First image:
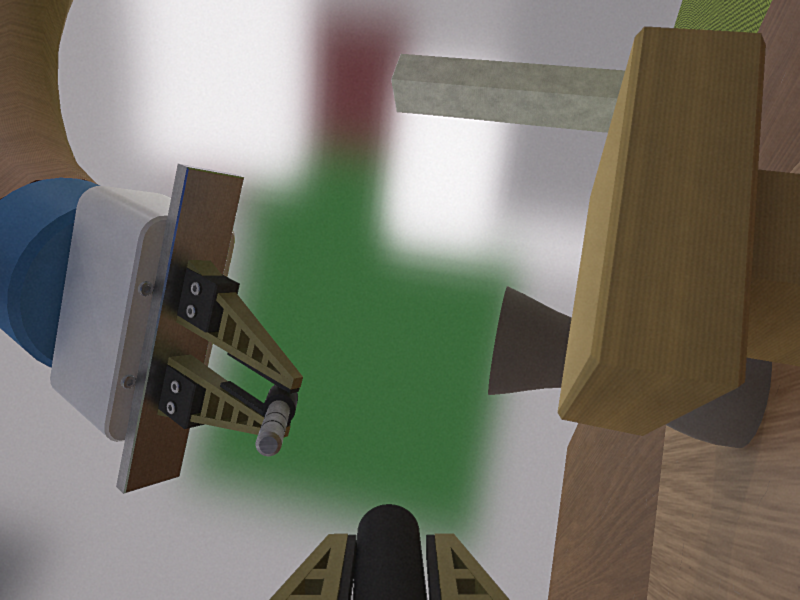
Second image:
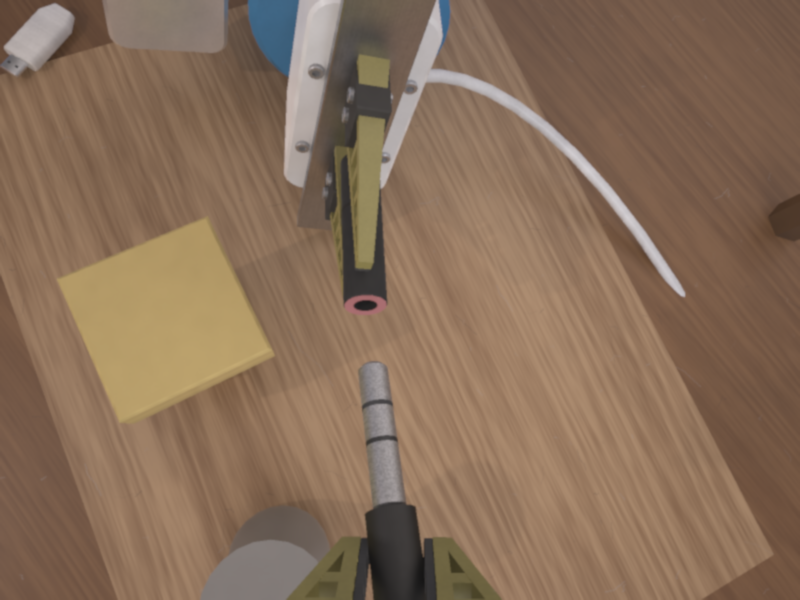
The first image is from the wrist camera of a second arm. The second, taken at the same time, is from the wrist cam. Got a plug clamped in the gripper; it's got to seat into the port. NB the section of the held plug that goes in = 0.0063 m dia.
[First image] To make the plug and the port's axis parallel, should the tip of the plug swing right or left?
left

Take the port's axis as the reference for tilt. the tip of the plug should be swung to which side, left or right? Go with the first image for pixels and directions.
left

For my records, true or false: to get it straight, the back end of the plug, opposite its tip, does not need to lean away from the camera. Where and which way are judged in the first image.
True

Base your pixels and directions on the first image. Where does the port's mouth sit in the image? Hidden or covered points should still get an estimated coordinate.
(388, 531)

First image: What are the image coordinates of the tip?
(268, 445)

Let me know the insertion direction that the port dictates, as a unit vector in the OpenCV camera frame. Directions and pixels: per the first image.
[0.03, 0.16, -0.99]

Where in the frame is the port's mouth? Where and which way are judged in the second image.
(365, 305)

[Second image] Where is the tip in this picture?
(372, 365)

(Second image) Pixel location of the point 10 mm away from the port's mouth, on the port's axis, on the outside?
(366, 338)

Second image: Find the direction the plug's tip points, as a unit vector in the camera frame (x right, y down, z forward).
[-0.14, -0.84, 0.52]

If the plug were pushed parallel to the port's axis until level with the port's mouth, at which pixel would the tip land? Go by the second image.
(367, 246)

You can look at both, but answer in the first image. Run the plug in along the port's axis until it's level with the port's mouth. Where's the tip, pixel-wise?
(239, 506)
